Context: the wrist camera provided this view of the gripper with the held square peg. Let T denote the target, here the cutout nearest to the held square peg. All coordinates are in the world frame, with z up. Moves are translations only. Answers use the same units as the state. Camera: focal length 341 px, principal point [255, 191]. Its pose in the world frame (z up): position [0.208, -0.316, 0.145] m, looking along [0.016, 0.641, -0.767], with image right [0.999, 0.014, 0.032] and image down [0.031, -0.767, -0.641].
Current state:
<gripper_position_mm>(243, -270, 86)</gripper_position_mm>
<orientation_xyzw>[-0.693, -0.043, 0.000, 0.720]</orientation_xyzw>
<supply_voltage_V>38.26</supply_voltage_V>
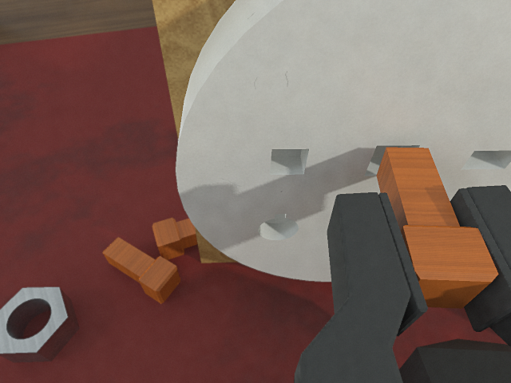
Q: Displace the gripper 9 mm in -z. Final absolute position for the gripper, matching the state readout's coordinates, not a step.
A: (243, -270, 77)
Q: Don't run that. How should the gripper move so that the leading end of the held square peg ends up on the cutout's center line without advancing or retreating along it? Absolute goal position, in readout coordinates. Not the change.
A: (243, -270, 82)
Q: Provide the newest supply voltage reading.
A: 38.26 V
